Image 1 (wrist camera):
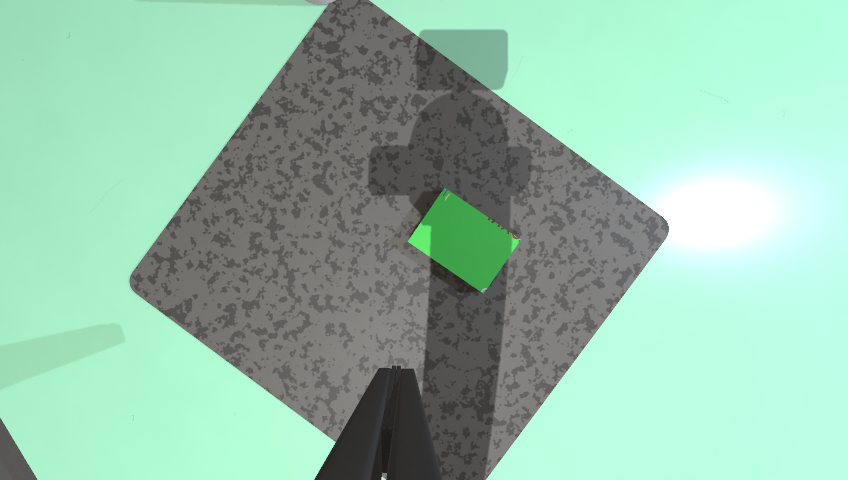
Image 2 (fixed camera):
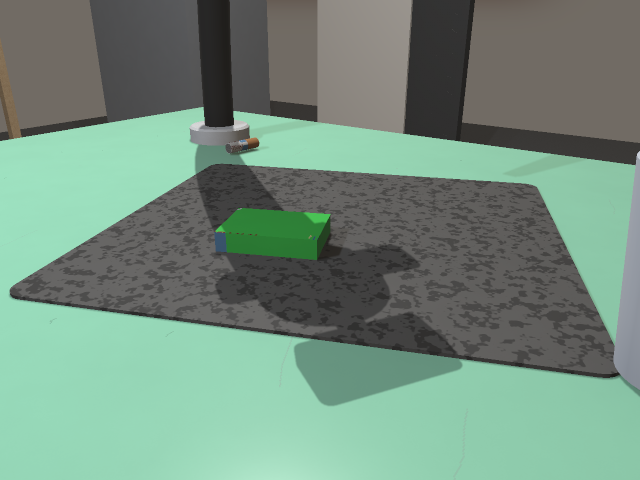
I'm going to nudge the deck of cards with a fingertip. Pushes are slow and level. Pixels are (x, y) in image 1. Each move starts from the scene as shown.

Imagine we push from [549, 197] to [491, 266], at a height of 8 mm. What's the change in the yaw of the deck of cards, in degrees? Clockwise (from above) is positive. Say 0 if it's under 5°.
40

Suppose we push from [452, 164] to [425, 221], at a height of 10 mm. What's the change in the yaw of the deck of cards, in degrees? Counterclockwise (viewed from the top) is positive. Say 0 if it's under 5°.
34

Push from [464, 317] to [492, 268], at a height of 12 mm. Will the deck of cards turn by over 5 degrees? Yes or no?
Yes

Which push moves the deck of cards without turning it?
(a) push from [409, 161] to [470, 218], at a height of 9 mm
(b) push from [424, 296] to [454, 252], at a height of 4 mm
(b)

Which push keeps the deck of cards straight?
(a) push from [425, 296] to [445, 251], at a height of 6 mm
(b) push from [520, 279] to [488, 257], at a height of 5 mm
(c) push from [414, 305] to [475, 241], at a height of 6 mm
(b)

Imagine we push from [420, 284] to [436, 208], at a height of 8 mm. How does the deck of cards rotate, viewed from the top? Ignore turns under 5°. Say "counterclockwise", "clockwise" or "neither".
clockwise
